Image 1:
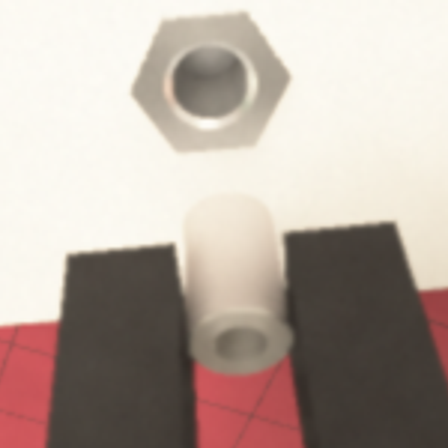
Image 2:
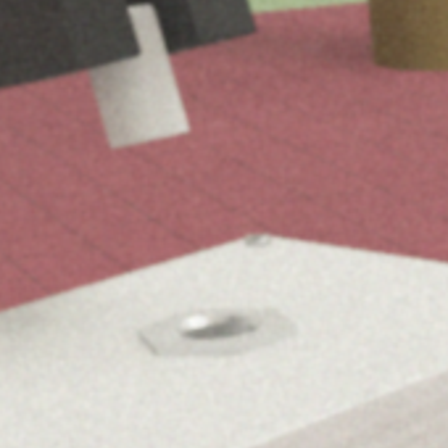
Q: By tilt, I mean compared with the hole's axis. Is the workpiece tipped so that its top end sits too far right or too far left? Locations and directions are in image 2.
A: left
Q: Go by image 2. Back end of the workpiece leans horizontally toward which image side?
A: Left
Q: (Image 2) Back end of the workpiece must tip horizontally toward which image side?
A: Right
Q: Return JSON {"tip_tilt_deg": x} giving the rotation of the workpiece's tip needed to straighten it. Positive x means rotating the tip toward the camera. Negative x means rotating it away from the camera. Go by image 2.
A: {"tip_tilt_deg": -11}
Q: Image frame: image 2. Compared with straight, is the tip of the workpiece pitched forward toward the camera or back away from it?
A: The tip is pitched forward toward the camera.
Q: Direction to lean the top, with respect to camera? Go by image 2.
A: Toward the camera.
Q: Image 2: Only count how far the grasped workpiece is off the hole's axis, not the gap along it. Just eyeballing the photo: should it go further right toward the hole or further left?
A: It should go further right.
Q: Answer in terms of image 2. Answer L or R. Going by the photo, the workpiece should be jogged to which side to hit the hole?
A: R
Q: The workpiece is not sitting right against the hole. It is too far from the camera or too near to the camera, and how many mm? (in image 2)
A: Too far from the camera, by 6.3 mm.
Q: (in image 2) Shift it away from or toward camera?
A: Toward
